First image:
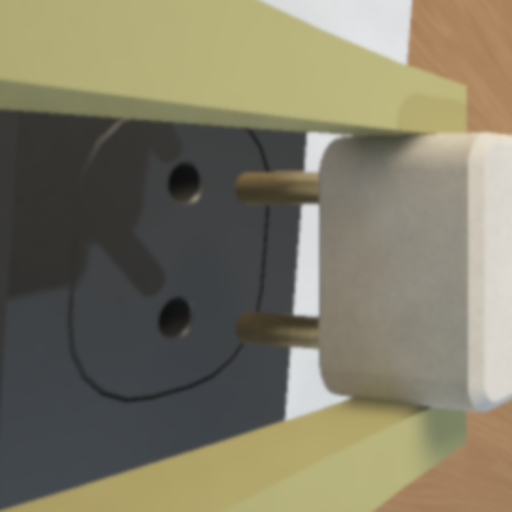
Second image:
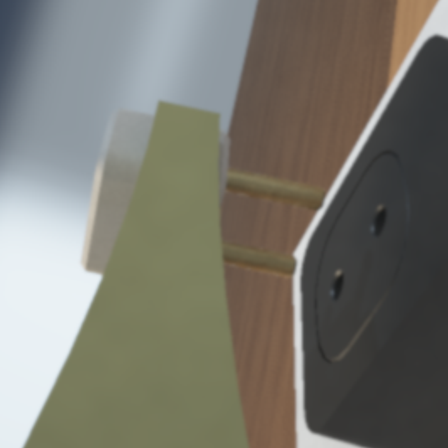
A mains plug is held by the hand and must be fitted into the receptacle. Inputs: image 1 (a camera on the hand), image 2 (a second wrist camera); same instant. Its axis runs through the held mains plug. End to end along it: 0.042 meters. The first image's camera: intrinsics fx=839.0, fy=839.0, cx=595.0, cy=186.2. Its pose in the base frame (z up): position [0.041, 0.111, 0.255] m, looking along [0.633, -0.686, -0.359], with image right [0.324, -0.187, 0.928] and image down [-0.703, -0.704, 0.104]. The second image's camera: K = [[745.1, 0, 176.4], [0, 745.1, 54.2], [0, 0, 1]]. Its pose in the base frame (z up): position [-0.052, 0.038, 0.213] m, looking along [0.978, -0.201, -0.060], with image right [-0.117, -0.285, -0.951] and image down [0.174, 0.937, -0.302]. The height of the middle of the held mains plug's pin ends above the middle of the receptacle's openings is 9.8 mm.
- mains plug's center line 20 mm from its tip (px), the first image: (364, 262)
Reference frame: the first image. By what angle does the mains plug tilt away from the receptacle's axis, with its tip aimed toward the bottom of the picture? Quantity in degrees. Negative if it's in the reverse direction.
5.6
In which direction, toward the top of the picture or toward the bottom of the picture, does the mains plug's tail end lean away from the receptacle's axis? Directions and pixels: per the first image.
up
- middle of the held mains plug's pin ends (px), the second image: (308, 234)
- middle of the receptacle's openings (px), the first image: (181, 250)
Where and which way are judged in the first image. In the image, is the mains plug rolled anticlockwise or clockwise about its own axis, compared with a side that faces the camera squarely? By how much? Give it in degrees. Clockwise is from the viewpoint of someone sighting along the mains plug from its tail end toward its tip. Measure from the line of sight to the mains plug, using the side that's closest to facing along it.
6.3 degrees anticlockwise
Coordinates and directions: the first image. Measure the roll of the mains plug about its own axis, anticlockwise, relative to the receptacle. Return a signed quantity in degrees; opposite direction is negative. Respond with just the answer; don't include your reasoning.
-0.5
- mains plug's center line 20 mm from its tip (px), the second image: (206, 213)
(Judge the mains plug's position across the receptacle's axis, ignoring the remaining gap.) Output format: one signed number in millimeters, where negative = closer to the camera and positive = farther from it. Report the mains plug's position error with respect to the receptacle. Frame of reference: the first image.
1.5
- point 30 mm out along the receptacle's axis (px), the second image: (208, 209)
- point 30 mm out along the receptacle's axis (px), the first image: (359, 281)
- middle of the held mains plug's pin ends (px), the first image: (244, 257)
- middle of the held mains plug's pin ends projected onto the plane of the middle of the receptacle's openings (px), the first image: (190, 248)
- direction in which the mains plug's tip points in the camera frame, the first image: [-0.93, 0.00, 0.38]
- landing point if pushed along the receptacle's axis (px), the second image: (355, 249)
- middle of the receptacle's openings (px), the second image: (357, 254)
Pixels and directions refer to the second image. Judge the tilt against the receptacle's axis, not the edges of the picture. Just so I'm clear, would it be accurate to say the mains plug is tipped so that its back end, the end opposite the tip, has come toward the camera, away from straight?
No
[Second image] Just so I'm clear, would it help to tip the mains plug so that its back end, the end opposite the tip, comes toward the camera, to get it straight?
Yes
